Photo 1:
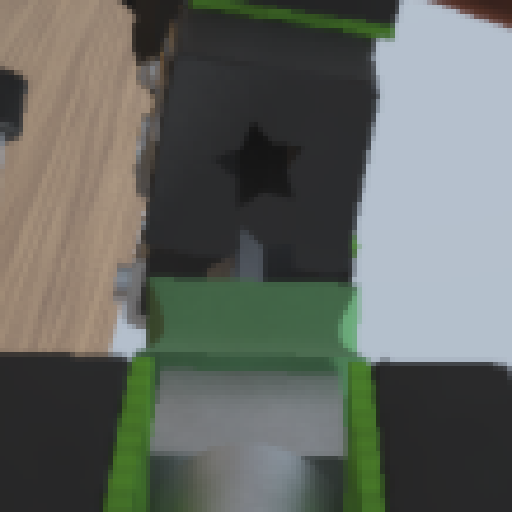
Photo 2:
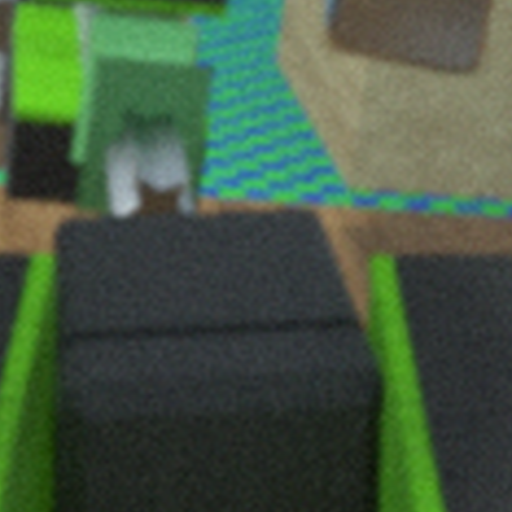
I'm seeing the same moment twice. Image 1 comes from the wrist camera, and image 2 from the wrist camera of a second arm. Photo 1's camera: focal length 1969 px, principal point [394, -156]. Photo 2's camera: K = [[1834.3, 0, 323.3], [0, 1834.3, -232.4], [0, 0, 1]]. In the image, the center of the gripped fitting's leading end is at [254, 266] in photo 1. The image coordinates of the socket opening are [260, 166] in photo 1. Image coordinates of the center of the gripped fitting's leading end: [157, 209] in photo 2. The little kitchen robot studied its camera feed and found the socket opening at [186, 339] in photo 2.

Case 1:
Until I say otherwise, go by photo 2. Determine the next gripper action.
Roll the gripped fitting 7° clockwise, as seen from its back end. Then guide it straight in.
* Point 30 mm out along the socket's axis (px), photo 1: [254, 302]
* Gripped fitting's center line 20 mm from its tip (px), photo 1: [250, 380]
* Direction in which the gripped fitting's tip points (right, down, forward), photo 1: [-0.06, -0.16, 0.99]
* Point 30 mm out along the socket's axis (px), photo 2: [155, 171]
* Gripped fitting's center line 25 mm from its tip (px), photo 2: [138, 101]
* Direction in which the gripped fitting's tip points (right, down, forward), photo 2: [0.16, 0.16, -0.97]
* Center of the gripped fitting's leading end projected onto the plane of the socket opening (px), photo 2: [181, 340]
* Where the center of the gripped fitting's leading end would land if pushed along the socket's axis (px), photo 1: [258, 170]
